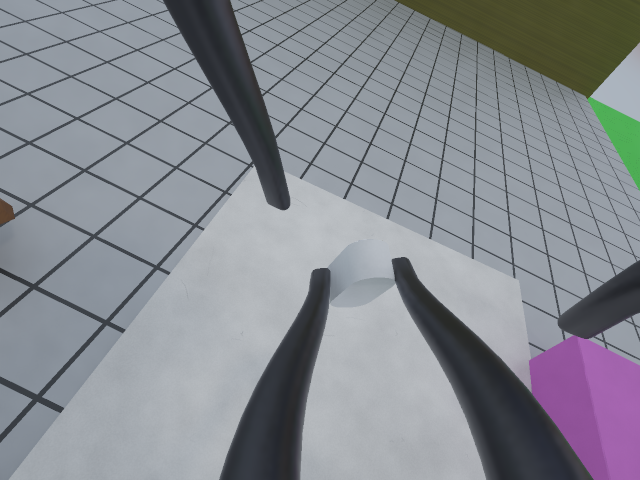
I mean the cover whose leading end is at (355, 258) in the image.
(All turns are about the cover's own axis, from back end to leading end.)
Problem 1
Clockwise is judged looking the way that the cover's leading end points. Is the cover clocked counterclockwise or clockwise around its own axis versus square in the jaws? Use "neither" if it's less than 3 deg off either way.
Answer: clockwise
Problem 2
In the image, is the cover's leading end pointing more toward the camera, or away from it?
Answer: away
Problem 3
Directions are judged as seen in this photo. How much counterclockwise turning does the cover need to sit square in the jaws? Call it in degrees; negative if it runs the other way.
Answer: 29
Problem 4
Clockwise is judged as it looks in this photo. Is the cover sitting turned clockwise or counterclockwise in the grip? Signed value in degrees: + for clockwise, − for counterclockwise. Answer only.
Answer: 29
